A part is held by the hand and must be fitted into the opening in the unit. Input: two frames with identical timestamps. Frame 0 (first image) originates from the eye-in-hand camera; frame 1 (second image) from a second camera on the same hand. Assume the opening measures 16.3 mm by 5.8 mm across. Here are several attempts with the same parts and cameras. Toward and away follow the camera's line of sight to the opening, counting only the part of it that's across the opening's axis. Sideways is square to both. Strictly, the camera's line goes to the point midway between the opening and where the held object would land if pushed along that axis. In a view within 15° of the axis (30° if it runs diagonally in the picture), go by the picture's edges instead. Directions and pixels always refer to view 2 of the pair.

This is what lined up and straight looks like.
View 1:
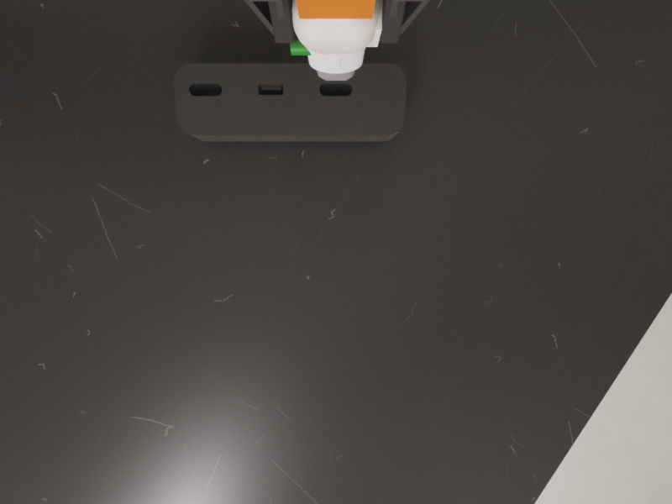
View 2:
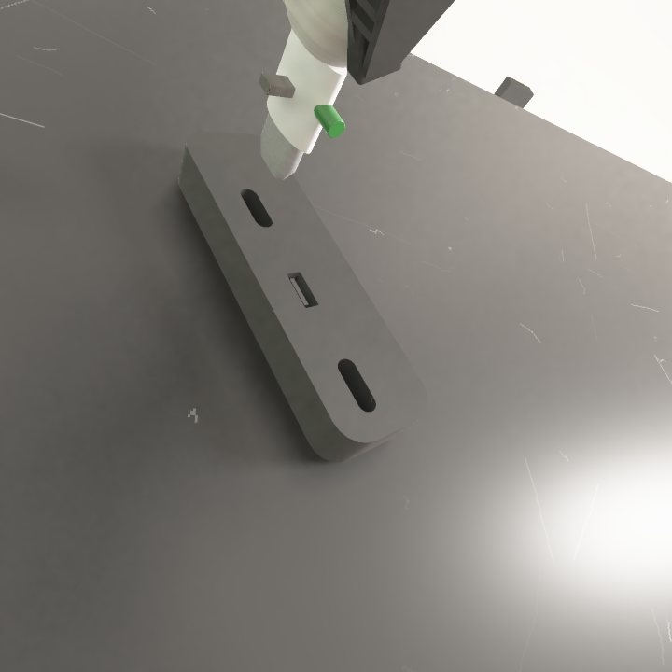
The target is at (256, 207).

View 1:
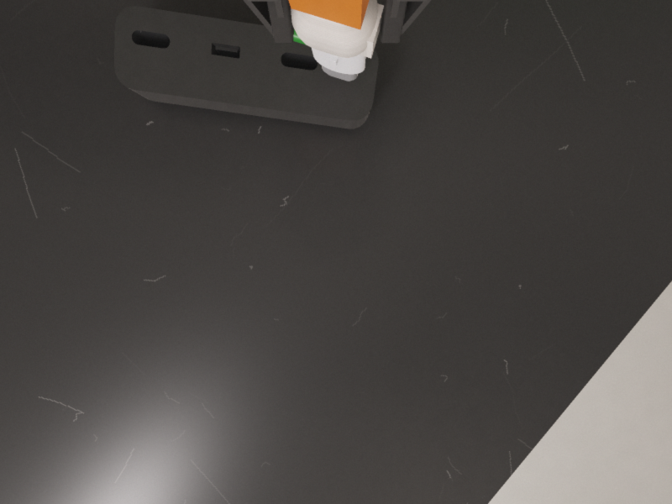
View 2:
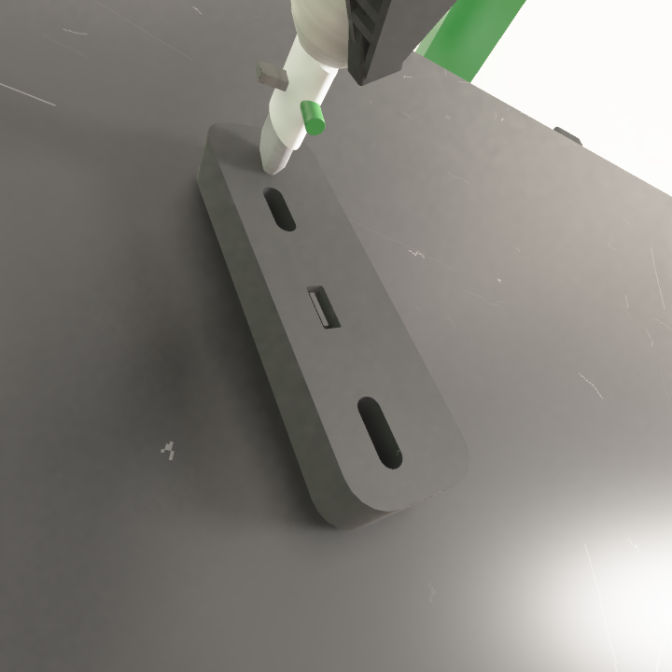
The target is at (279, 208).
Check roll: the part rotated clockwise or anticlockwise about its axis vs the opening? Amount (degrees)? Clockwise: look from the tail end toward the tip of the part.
10° clockwise
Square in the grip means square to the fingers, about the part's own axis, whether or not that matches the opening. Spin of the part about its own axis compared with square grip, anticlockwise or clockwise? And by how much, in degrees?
17° clockwise
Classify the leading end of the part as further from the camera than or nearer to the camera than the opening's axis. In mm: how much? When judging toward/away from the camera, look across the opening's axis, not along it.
17.2 mm further
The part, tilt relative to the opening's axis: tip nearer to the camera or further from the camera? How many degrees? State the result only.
3° further
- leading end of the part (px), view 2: (267, 160)

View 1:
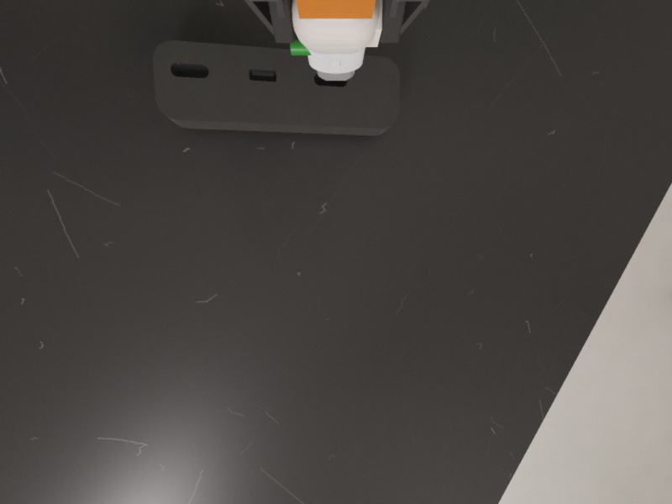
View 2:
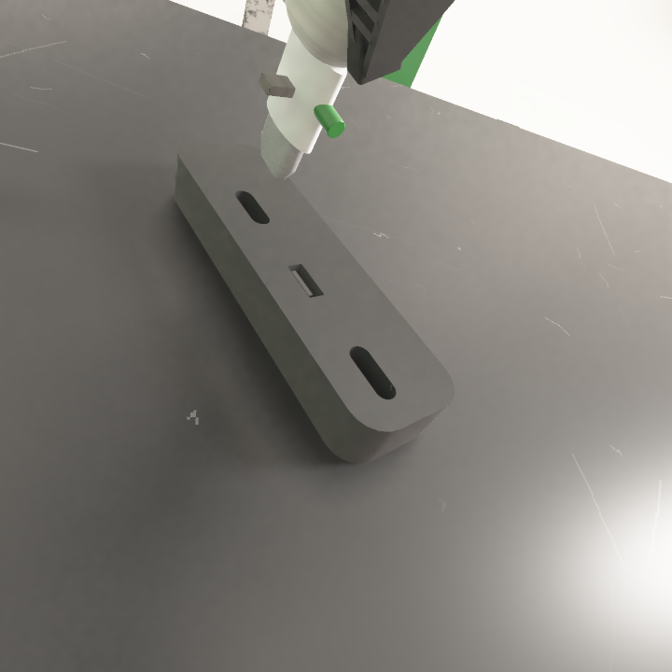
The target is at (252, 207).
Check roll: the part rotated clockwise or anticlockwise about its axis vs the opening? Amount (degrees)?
0°
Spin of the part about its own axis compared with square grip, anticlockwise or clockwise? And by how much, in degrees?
0°
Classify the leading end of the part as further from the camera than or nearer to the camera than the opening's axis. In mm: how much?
2.3 mm further
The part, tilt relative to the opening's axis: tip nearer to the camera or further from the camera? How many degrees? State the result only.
7° further
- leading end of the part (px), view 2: (273, 165)

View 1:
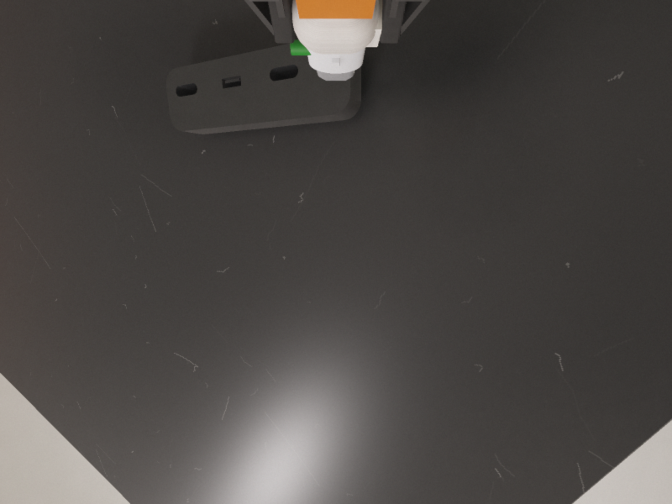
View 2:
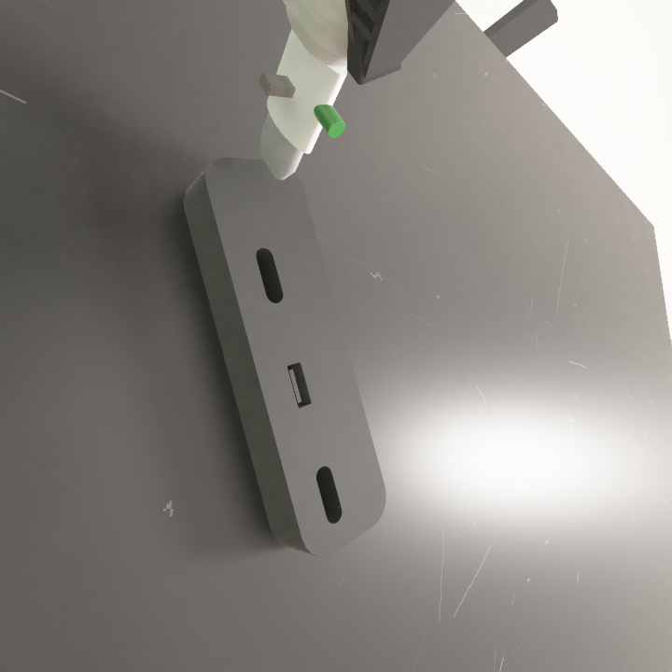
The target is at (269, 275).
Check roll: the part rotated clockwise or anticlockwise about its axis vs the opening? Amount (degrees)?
0°
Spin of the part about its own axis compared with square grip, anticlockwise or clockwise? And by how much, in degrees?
0°
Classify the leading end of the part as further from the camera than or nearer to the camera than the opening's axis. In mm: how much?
19.3 mm further
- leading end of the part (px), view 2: (273, 165)

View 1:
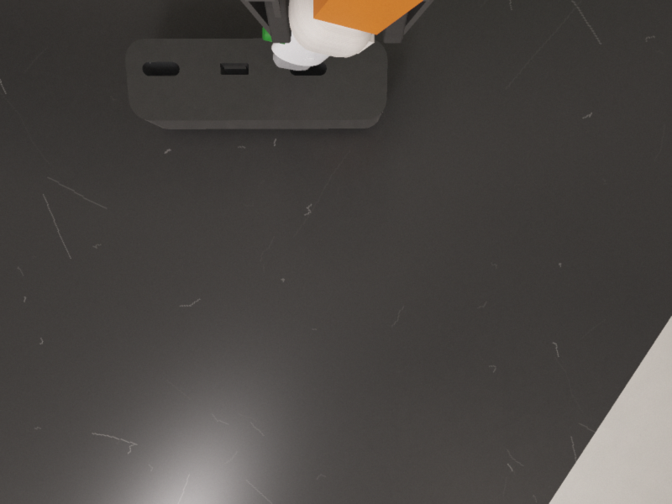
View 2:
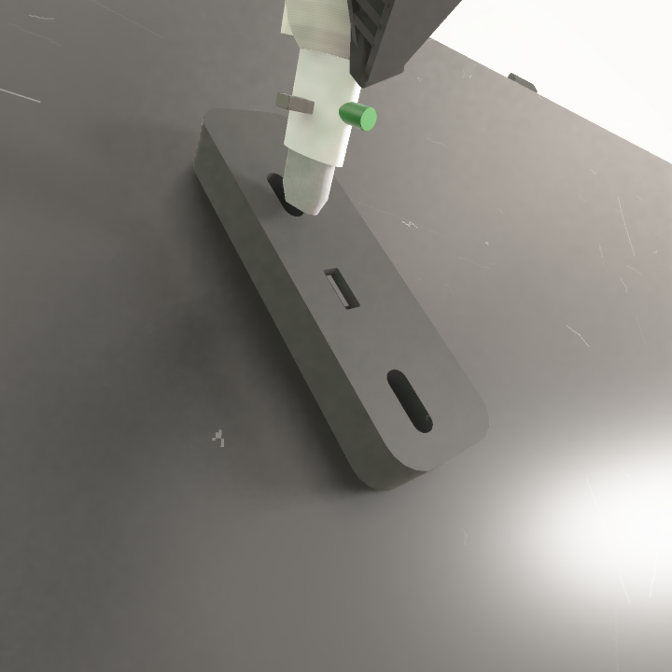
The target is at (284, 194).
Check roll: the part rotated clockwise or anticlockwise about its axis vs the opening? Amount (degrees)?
0°
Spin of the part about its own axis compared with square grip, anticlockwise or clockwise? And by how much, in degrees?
1° clockwise
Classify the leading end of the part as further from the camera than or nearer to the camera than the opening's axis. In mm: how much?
6.1 mm nearer
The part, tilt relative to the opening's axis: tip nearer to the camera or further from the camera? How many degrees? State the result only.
22° nearer
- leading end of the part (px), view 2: (301, 207)

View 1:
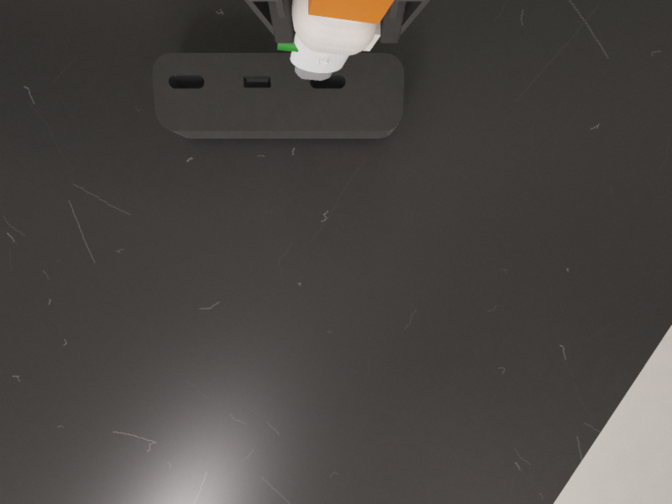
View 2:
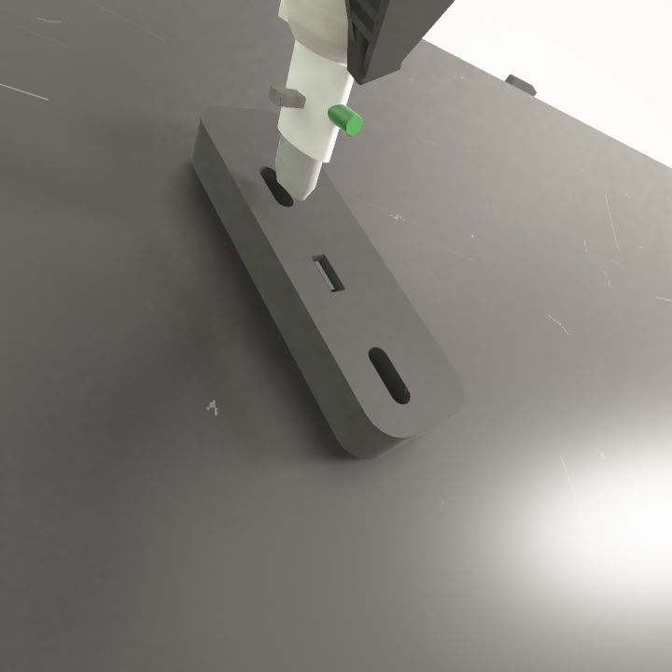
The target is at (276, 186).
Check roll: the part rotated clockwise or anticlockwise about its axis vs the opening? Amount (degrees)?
0°
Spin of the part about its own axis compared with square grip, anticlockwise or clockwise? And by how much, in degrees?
1° anticlockwise
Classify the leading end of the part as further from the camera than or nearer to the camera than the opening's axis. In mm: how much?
5.6 mm nearer
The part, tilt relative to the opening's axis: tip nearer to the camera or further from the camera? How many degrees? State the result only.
10° nearer
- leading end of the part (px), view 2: (291, 189)
